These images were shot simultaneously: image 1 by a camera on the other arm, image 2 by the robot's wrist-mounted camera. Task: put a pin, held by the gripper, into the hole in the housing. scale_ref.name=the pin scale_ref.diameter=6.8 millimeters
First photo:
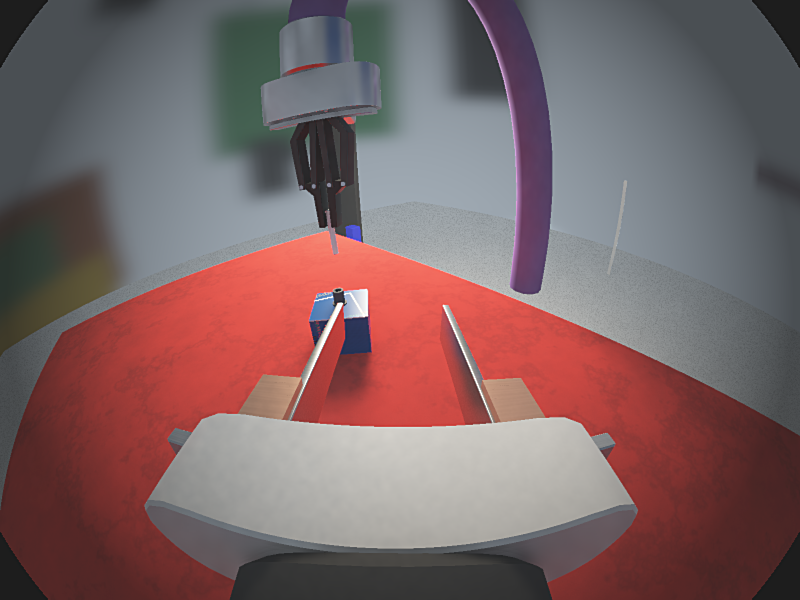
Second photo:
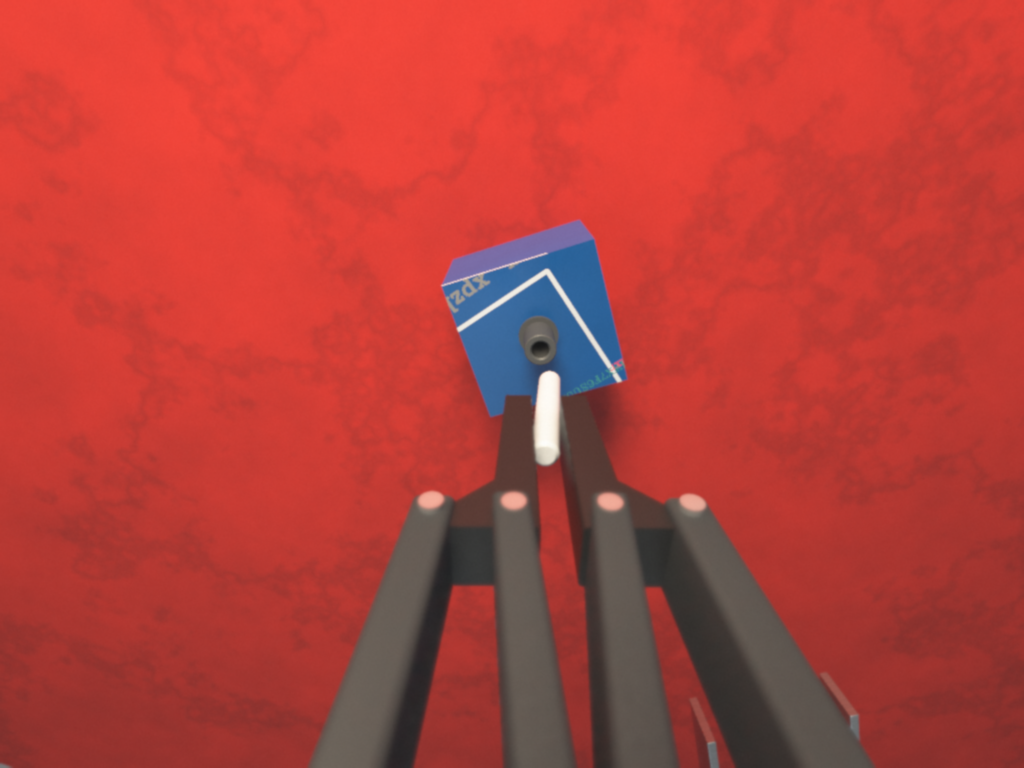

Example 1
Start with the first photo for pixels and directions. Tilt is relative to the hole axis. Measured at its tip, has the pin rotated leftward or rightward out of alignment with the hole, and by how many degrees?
Rightward, 3°

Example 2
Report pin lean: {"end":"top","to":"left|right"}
{"end":"top","to":"left"}

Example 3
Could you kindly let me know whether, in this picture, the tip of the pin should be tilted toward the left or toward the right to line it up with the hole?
The tip should be tilted toward the left.

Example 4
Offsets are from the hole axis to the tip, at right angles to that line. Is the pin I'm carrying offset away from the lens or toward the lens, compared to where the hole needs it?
It's offset away from the lens.

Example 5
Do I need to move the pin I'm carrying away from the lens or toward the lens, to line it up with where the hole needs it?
I need to move it toward the lens.

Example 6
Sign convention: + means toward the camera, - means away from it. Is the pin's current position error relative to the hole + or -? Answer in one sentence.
The error is -.

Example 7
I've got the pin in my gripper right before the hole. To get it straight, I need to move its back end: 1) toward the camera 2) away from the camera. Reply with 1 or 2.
1

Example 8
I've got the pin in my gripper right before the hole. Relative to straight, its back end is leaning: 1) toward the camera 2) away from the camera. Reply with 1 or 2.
2

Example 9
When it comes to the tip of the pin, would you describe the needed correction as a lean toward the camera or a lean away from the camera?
Away

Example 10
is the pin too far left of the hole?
no

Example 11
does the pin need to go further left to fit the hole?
yes

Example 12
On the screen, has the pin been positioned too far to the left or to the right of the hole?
It has been positioned too far to the right.
